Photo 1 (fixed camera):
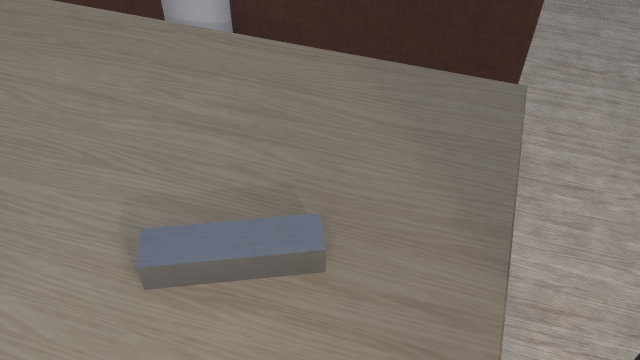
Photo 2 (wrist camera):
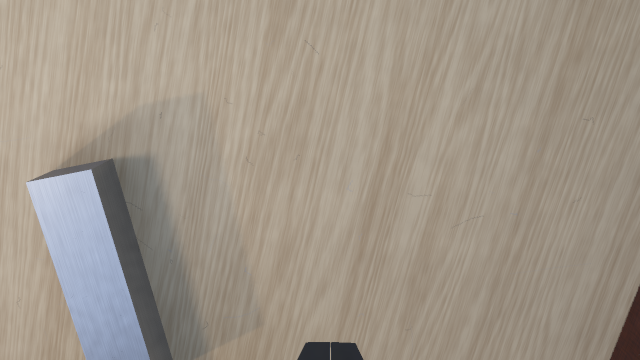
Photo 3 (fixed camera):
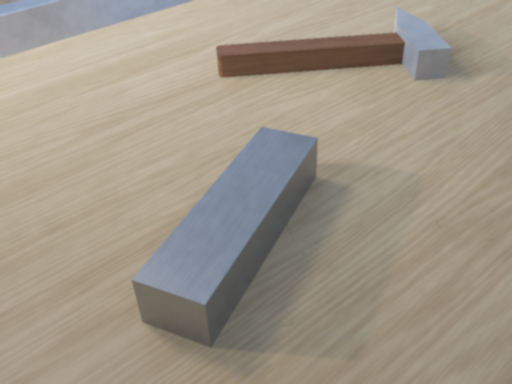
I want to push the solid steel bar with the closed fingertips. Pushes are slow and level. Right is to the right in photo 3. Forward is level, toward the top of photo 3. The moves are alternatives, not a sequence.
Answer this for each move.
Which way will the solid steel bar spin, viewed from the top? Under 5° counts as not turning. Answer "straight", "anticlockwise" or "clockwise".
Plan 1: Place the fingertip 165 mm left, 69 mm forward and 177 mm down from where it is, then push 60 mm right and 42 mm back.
clockwise
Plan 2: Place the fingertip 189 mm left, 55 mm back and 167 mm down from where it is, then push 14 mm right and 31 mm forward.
straight
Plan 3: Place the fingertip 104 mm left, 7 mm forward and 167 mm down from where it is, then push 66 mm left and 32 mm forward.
clockwise
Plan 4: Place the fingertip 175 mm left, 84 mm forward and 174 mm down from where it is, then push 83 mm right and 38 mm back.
clockwise
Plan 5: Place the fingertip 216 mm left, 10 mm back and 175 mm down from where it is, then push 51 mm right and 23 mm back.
anticlockwise
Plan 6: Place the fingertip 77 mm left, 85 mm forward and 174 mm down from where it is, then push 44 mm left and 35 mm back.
anticlockwise
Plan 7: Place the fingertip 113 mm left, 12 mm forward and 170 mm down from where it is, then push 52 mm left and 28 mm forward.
clockwise
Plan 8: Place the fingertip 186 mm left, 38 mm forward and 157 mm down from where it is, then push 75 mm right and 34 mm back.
anticlockwise
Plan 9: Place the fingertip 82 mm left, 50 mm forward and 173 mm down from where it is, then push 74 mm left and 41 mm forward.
anticlockwise
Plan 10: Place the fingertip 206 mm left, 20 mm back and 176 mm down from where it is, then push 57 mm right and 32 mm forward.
anticlockwise
